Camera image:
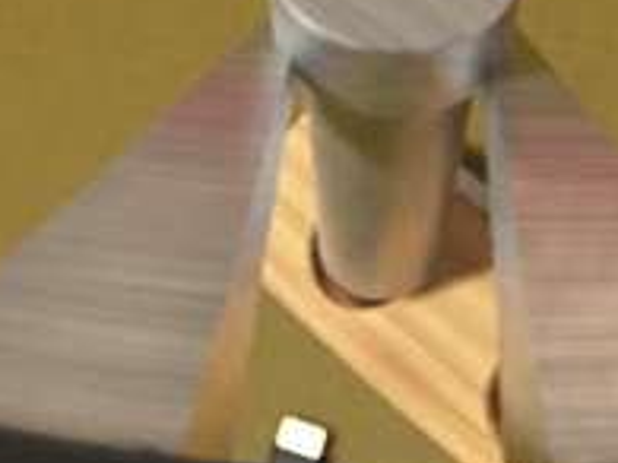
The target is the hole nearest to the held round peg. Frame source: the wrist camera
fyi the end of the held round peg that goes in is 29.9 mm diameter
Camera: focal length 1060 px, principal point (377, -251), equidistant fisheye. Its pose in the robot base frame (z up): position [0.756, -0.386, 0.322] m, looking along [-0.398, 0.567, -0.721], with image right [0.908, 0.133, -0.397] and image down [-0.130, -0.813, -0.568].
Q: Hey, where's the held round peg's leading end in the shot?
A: (381, 242)
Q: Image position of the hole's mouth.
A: (364, 249)
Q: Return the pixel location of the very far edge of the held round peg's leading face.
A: (328, 213)
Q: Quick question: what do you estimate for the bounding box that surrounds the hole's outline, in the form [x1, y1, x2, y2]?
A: [309, 192, 421, 308]
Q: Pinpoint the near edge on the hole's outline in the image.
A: (415, 272)
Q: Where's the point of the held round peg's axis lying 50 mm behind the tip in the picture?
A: (385, 159)
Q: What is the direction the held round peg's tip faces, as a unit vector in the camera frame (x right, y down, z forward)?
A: [-0.02, 0.73, 0.68]
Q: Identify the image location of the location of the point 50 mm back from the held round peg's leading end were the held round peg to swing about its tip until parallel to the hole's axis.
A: (283, 197)
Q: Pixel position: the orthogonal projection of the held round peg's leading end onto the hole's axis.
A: (353, 245)
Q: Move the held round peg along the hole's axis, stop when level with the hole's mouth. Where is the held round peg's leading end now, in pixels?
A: (391, 247)
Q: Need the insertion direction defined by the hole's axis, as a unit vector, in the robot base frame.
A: [0.00, 0.00, -1.00]
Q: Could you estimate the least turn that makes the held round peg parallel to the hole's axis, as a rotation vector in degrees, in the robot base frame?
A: [12, -23, 0]
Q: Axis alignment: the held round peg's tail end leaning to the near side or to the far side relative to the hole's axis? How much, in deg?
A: near side, 18°
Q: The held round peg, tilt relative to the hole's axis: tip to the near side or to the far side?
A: far side
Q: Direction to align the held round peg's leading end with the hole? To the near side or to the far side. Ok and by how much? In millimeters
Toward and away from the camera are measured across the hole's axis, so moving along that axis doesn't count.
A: far side, 6.6 mm
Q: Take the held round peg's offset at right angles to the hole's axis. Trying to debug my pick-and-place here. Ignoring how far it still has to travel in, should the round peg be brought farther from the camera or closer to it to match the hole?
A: Farther
